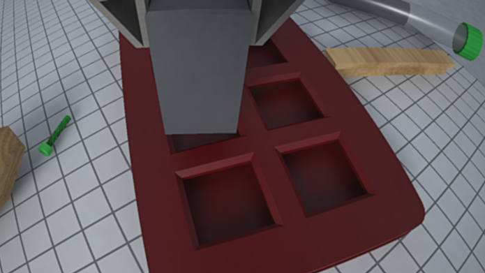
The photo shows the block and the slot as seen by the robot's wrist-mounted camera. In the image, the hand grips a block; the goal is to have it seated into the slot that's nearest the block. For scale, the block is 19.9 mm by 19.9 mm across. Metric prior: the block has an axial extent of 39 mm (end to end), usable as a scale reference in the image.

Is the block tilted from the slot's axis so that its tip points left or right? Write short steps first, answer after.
Tip at (200, 108)
30 mm back along its center line: (198, 24)
If it were straight, that would be at (189, 21)
The difference has a component of 9.3 px right
At about 4.41 px/mm, that's 9.3 / 4.41 = 2.1 mm
Its top leans asin(2.1 / 30) = 4° that way, so its tip points left
=> left
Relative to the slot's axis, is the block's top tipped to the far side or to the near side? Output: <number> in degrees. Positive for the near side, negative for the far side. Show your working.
If it were straight, the block would be seen about 44° from end-on
It's seen about 41° from end-on
Its top leans 44 - 41 = 3° to the near side, so its tip points to the far side
=> 3
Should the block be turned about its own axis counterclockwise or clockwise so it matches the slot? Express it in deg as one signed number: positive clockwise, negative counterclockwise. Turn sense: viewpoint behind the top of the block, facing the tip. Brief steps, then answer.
Across its tip, its midline runs from (169, 109) to (230, 107)
Matched to the slot, that would run from (170, 114) to (229, 102)
So it's rolled about 13° clockwise
=> -13
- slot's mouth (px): (199, 116)
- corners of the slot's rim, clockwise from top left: (163, 102), (221, 88), (240, 132), (174, 149)
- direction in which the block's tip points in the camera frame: [-0.02, 0.44, 0.90]
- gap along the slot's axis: 7.6 mm
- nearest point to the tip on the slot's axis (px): (197, 100)
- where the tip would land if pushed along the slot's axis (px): (202, 124)
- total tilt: 5°
